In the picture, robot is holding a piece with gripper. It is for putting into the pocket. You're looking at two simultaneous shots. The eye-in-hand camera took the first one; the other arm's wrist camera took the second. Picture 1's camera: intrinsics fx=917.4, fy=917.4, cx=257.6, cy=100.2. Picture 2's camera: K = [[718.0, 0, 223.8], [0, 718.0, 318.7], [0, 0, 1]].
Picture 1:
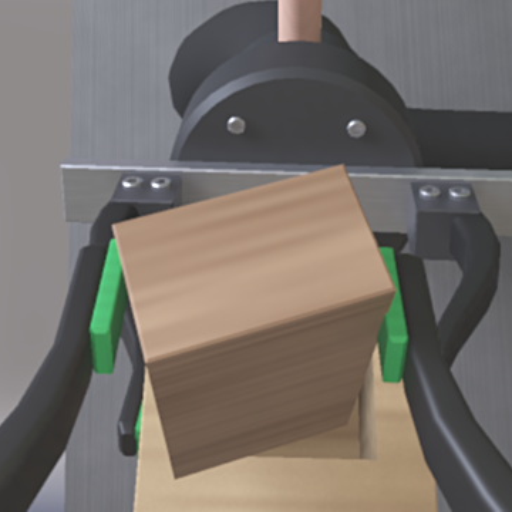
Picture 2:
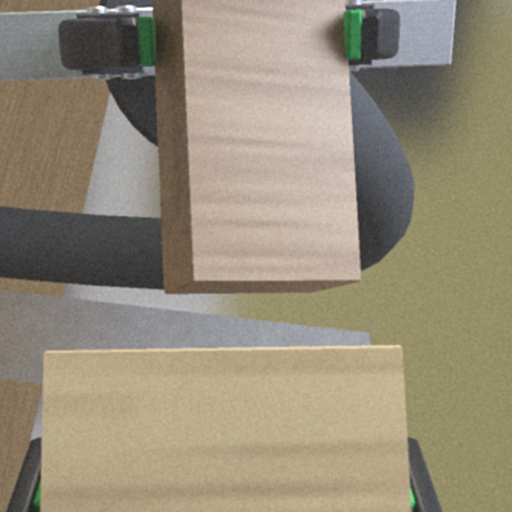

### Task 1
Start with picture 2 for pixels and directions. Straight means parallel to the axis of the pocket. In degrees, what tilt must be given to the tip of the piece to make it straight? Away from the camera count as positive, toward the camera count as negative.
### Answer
-5°
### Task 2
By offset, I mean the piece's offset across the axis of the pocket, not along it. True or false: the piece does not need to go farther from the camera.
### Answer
True
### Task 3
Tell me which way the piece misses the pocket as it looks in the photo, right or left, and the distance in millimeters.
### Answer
Right, 6.3 millimeters
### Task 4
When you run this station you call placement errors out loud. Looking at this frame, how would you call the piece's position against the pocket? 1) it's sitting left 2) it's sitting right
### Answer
2
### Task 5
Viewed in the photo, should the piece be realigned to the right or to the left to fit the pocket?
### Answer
Left
